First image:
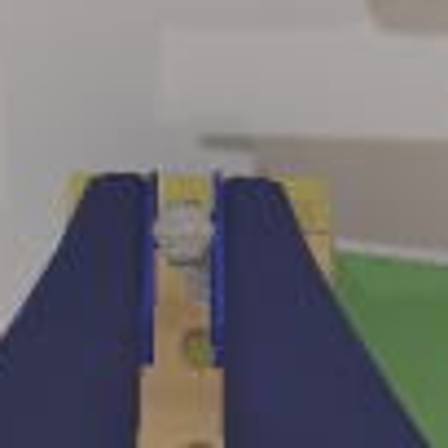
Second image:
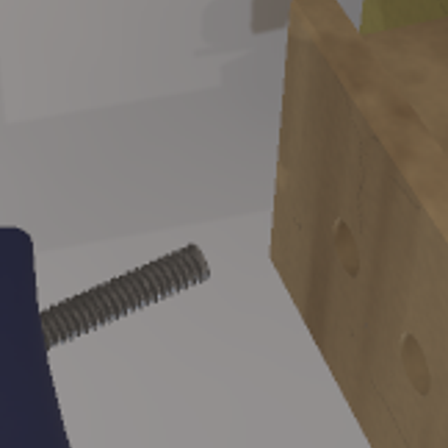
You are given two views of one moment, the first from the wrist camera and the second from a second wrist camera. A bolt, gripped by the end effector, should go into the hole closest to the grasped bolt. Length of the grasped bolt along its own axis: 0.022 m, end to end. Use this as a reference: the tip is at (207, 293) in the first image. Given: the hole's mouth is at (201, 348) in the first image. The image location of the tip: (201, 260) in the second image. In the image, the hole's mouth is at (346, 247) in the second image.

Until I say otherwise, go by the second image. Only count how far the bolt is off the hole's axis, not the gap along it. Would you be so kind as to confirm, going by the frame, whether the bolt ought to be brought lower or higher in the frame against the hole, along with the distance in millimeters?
Lower, 1.5 mm

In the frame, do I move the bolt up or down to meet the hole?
down

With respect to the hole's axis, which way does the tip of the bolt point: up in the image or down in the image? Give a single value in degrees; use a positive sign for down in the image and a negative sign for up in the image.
-10

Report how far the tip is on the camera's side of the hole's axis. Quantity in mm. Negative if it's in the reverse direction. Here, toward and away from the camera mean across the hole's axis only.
-0.6
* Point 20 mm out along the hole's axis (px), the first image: (204, 271)
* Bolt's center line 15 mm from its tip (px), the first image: (190, 250)
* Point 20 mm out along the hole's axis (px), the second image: (90, 308)
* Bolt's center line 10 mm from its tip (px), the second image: (79, 314)
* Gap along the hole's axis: 10.9 mm
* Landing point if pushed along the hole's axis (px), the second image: (337, 228)
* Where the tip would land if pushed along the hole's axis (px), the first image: (205, 333)
